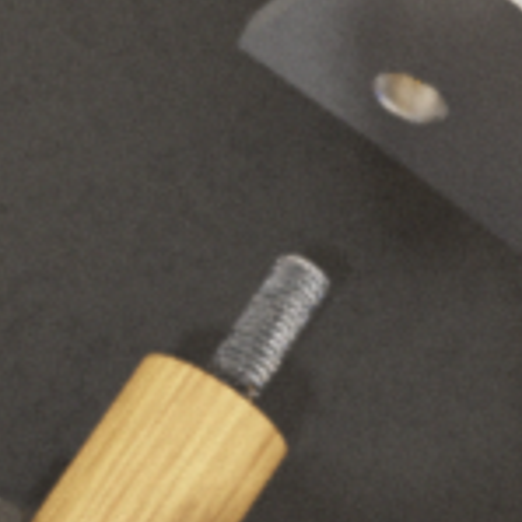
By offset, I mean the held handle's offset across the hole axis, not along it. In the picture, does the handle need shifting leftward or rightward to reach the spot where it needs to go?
It needs shifting rightward.

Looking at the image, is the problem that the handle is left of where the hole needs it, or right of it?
It's left of it.

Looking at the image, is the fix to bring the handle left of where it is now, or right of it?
The fix is to bring it right.

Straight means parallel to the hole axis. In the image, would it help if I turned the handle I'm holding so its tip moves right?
No

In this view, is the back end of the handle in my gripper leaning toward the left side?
Yes

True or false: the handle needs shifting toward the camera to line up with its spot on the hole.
True

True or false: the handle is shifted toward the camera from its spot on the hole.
False

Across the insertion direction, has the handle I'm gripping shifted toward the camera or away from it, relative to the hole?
It has shifted away from the camera.
